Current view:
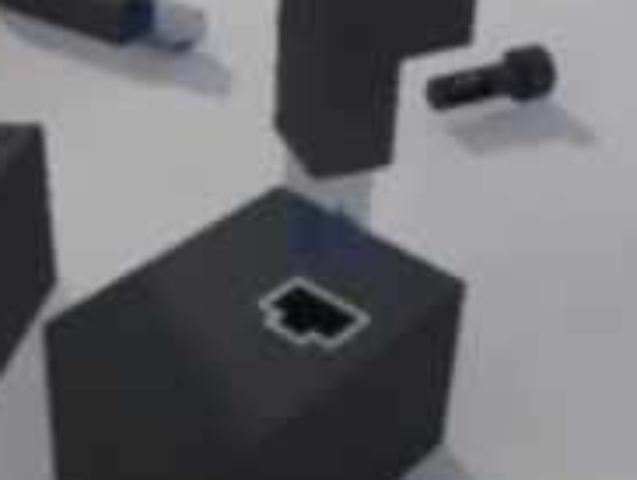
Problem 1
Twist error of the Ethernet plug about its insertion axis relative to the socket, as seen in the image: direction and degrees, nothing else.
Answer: clockwise 27°

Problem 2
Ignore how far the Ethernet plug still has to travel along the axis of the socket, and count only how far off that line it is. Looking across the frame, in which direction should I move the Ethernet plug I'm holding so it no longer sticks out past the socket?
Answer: To the left.

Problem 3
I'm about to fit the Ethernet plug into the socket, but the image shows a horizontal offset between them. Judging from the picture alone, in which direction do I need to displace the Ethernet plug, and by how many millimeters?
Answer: Left, 1.0 mm.
